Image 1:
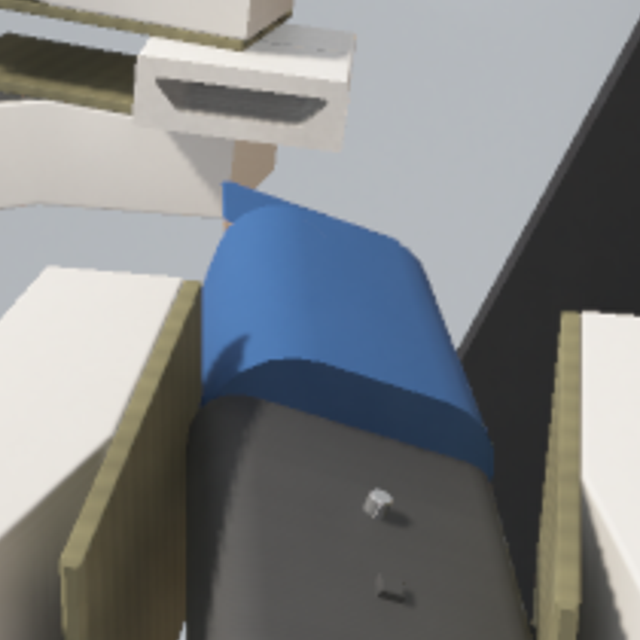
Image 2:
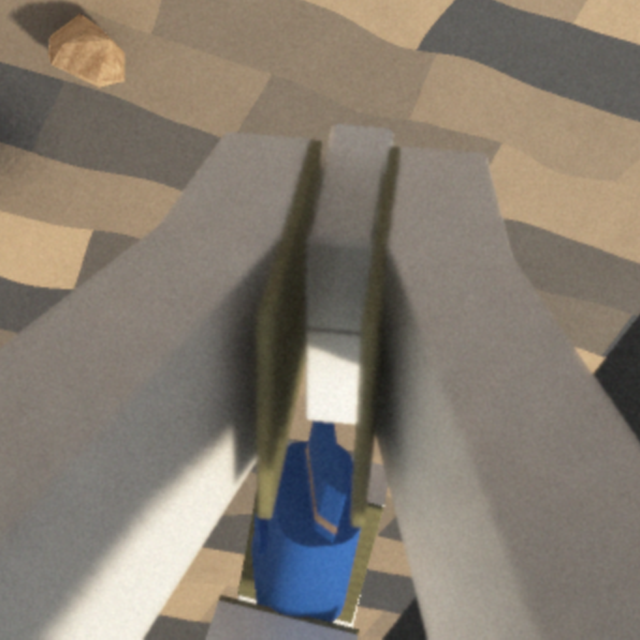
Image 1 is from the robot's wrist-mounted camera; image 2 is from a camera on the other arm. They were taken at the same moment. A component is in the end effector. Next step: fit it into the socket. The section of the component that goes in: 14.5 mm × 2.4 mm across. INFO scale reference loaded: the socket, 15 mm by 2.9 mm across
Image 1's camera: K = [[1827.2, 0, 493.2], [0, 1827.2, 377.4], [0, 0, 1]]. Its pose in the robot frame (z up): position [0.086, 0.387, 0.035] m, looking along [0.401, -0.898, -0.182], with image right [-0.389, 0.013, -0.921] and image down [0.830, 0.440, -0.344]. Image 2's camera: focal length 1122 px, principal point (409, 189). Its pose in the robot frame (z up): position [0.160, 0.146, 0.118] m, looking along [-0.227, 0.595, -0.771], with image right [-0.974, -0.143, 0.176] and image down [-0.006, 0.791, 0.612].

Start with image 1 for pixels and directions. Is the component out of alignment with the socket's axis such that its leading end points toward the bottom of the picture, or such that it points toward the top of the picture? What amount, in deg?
up, 9°

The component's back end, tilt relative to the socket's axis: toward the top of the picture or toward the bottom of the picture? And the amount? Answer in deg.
down, 9°
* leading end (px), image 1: (307, 222)
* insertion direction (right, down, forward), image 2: [0.05, -0.79, -0.61]
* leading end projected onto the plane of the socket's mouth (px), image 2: (330, 306)

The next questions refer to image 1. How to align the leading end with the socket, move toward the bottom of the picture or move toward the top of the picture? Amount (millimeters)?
up, 4 mm

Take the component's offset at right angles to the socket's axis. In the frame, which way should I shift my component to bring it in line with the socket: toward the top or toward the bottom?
top
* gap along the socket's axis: 24 mm
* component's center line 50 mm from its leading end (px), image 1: (364, 625)

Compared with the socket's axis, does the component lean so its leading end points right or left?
left

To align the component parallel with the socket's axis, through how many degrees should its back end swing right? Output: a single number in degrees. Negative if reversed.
-6
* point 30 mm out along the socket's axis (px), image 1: (205, 196)
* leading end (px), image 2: (328, 445)
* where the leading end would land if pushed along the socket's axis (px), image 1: (320, 145)

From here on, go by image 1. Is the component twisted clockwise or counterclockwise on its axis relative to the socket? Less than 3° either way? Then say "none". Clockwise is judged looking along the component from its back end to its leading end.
clockwise

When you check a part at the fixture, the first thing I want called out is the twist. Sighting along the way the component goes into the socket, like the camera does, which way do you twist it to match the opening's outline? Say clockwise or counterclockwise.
counterclockwise

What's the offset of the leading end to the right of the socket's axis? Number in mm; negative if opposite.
7

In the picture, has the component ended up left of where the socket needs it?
No
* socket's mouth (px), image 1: (240, 104)
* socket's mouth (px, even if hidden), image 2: (347, 355)
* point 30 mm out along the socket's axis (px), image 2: (342, 525)
